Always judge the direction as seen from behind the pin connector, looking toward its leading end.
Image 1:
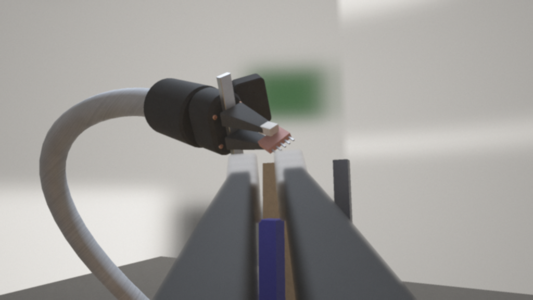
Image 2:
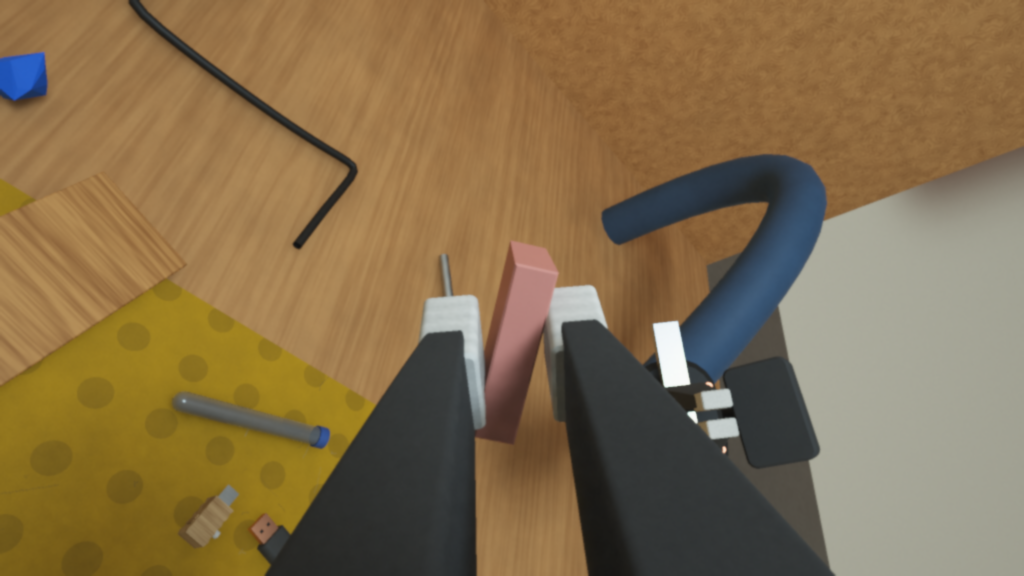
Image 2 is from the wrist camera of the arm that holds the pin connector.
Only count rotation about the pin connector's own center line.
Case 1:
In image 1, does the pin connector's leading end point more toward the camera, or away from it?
toward

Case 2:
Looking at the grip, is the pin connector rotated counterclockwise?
no
